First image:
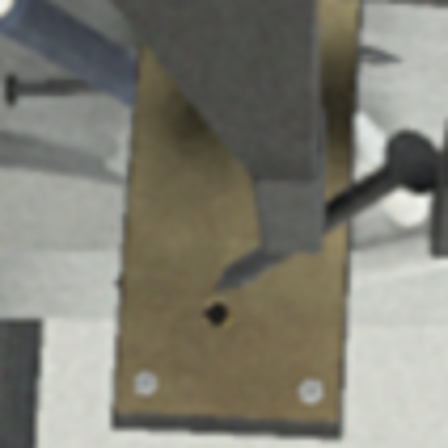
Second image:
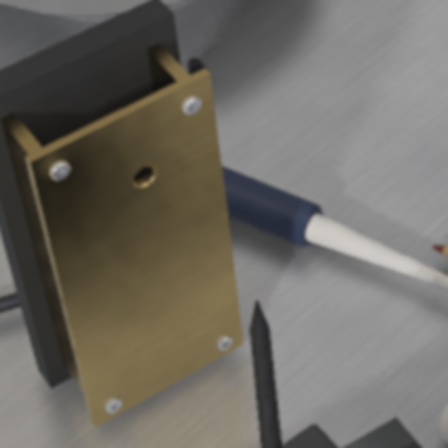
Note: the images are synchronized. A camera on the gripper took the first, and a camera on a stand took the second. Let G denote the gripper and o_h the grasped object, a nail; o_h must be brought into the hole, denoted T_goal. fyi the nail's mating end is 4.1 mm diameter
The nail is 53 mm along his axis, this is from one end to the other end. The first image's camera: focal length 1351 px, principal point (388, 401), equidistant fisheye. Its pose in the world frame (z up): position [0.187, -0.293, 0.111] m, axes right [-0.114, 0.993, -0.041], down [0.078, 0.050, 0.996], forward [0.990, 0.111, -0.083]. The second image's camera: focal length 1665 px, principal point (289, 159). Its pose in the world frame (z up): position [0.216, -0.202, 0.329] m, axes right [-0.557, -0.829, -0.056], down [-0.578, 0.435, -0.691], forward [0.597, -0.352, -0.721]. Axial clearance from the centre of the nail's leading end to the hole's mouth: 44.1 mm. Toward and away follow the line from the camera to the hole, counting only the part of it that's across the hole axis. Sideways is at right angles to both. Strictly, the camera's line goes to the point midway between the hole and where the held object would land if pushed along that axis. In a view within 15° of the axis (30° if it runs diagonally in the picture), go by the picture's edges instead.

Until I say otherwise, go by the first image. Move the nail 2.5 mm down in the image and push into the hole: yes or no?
No. That move goes the wrong way. Swing the nail's rear end 29° left and 10° down in the image, pivoting on its tip. Move the nail 2.5 mm up in the image. Then guide it straight in.
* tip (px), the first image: (215, 288)
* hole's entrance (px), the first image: (218, 313)
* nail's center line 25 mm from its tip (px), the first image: (299, 234)
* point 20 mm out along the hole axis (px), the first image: (216, 297)
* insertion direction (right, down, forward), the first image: [-0.11, 0.08, 0.99]
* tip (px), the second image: (256, 301)
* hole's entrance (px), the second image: (144, 176)
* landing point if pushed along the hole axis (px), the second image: (142, 169)
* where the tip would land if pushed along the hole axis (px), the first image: (218, 326)
